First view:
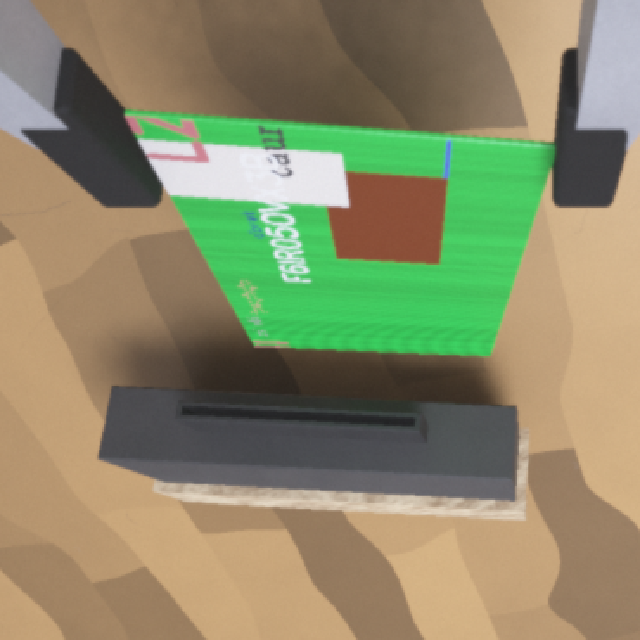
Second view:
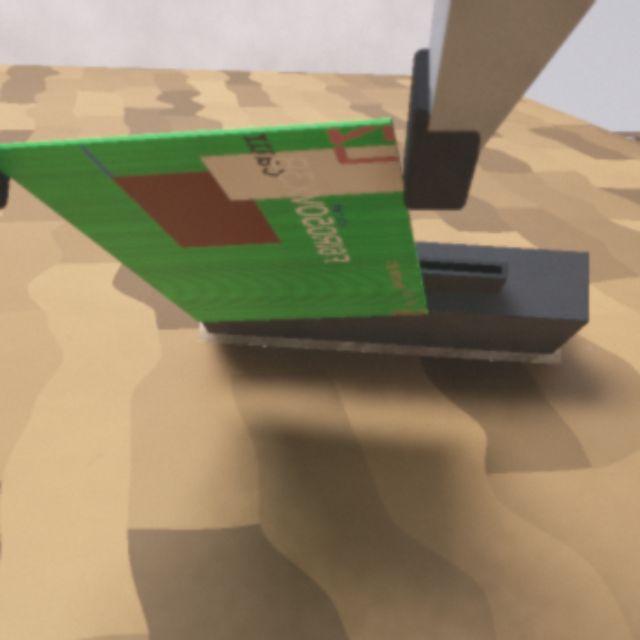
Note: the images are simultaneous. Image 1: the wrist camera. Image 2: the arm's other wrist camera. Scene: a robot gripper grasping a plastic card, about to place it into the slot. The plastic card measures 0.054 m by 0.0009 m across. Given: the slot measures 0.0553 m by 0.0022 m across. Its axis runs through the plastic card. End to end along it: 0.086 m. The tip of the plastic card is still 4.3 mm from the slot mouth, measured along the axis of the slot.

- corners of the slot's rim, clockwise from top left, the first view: (183, 405), (415, 417), (414, 426), (181, 414)
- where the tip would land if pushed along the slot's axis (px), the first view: (378, 355)
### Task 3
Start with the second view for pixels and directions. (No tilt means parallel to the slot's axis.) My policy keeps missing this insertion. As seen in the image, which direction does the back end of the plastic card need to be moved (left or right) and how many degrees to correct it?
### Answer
Right, 9 degrees
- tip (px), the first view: (374, 349)
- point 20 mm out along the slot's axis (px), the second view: (393, 231)
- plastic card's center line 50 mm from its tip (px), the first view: (363, 254)
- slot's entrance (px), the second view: (388, 262)
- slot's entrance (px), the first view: (297, 416)
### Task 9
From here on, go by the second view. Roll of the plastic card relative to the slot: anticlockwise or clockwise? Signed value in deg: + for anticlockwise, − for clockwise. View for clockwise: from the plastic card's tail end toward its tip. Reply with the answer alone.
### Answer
3
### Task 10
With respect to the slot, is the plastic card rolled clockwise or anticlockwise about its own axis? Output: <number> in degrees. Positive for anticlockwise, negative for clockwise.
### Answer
3
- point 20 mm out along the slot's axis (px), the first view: (269, 392)
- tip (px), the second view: (310, 316)
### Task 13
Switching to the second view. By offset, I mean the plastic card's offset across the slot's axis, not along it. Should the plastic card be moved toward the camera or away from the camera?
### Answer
away from the camera
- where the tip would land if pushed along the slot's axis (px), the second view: (311, 321)
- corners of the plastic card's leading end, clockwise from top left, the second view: (204, 318), (421, 310), (421, 314), (204, 322)
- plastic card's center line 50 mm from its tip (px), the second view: (253, 238)
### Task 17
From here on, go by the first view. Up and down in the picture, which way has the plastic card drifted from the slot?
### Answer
Up
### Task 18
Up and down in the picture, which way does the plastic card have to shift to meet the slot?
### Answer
Down
